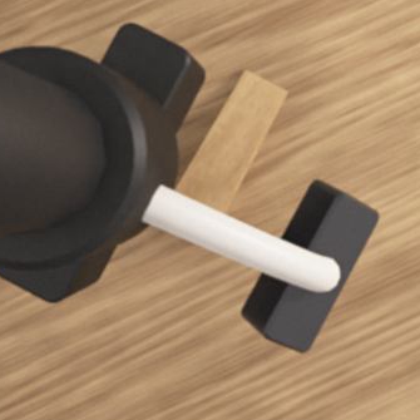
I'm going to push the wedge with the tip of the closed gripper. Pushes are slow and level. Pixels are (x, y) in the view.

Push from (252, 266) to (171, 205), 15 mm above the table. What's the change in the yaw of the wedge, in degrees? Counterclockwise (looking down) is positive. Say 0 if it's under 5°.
-36
